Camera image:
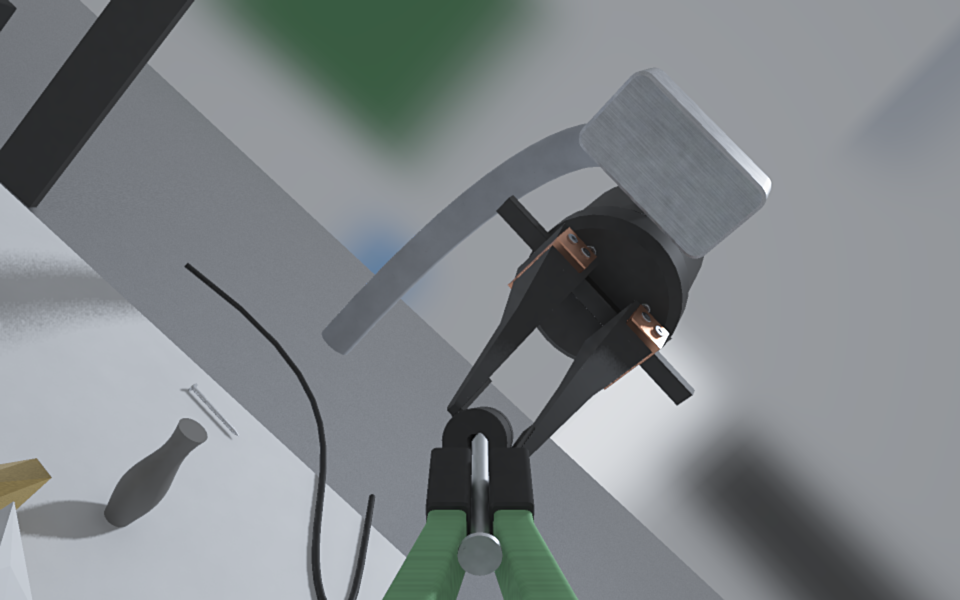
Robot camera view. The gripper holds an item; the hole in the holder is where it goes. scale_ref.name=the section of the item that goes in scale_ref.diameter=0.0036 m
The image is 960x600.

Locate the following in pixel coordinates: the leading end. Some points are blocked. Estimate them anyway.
(480, 433)
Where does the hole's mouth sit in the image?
(474, 441)
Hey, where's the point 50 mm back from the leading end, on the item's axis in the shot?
(480, 542)
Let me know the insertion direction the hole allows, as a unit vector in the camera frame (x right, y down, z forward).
[0.10, 0.13, 0.99]
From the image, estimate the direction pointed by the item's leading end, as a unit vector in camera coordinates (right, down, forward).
[0.00, -0.22, 0.98]
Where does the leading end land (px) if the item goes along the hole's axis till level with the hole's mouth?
(486, 430)
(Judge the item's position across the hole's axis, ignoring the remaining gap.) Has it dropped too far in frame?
No
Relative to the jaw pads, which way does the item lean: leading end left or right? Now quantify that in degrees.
0°
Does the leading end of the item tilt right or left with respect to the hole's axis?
left
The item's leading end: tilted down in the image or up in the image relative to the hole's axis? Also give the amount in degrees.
up, 20°
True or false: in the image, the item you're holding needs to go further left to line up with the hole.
True
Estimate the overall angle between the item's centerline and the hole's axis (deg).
21°
